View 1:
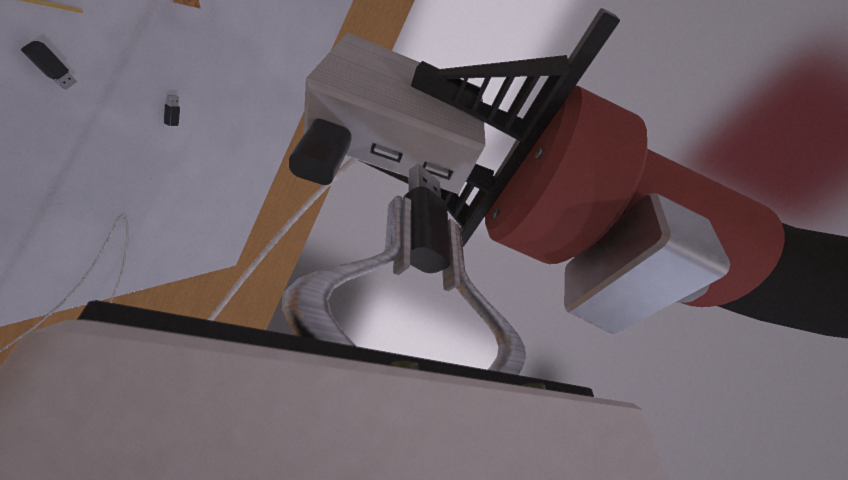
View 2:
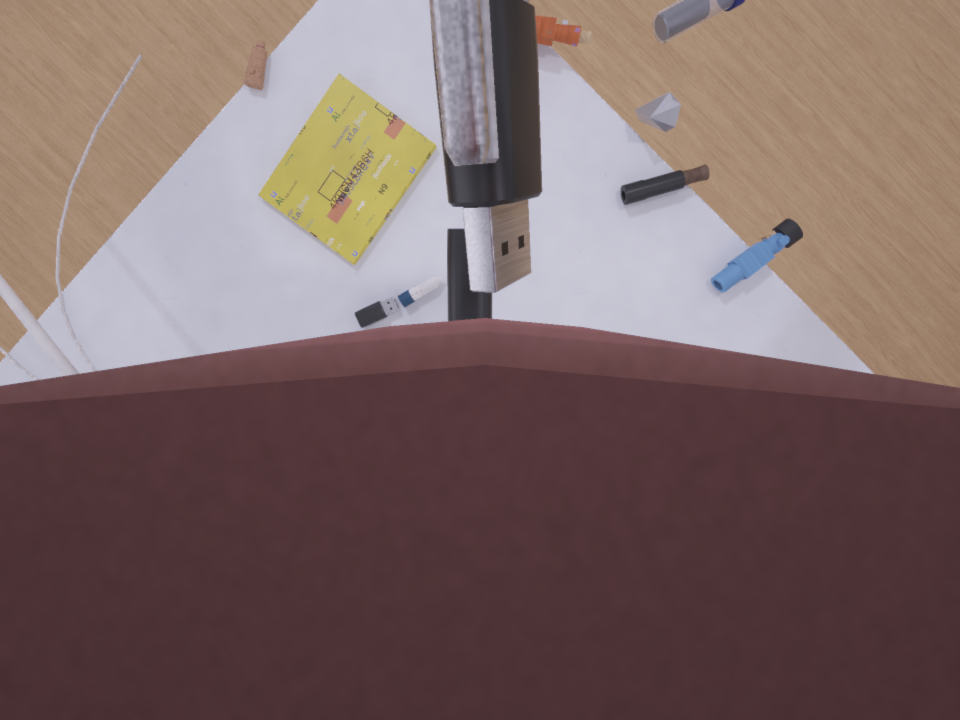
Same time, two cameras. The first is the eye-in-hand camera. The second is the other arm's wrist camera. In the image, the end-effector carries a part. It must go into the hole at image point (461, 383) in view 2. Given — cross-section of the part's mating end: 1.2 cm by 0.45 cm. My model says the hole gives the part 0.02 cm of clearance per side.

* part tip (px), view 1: [424, 175]
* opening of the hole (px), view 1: [437, 170]
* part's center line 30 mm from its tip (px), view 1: [426, 246]
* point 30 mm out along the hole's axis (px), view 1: [431, 223]
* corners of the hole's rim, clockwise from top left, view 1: [424, 160], [453, 171], [449, 180], [421, 170]
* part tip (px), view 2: [502, 282]
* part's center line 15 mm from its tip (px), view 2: [495, 178]
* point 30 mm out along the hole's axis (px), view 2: [459, 169]
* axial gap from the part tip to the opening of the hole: 14.5 mm
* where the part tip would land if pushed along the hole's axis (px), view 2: [501, 372]
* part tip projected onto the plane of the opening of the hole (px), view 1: [428, 153]
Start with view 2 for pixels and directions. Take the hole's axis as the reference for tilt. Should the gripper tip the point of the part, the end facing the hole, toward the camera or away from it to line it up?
Toward the camera
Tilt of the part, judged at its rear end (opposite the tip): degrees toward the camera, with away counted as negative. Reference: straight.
8°
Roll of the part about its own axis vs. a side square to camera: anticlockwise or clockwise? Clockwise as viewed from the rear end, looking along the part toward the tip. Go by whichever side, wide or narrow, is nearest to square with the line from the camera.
clockwise
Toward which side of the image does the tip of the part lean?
Right
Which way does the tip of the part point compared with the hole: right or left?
Right
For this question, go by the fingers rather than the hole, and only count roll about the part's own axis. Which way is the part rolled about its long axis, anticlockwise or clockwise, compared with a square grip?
clockwise
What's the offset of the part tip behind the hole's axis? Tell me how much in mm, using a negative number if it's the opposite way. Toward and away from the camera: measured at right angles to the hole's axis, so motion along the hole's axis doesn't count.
+6.0
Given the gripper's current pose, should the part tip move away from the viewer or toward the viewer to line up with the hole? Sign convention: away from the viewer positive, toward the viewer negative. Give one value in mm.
-6.0
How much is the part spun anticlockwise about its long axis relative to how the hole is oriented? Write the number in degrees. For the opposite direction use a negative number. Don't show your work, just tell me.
-31
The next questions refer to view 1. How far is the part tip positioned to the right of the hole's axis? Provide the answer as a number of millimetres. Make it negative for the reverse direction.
-4.4
